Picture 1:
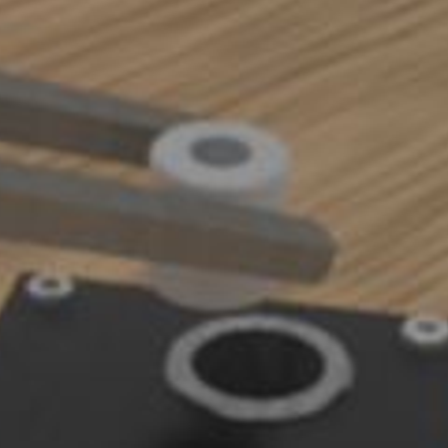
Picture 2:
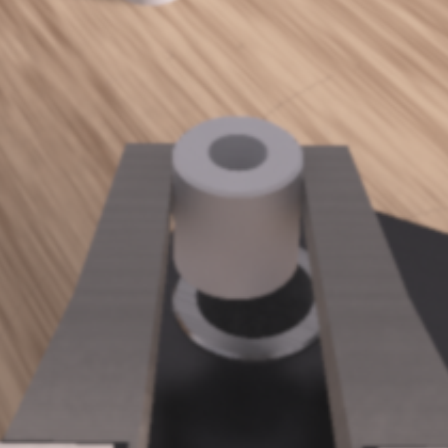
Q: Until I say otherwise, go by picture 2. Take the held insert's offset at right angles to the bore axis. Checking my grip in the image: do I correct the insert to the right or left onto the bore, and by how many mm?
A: Right, 2.1 mm
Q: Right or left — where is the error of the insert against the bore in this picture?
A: Left
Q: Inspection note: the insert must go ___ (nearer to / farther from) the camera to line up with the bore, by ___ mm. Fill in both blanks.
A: Farther from, 4.8 mm
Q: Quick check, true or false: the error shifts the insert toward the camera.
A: True
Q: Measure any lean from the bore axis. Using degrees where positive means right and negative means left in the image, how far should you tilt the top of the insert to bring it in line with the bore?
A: -3.0°
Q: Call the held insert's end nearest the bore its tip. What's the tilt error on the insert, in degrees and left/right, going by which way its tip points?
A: 3.0° left
